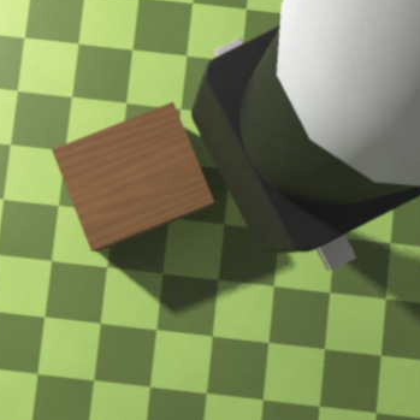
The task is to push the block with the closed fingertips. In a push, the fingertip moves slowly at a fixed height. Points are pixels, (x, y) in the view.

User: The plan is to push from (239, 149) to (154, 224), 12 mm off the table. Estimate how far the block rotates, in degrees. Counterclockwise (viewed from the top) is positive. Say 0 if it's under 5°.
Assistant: -29
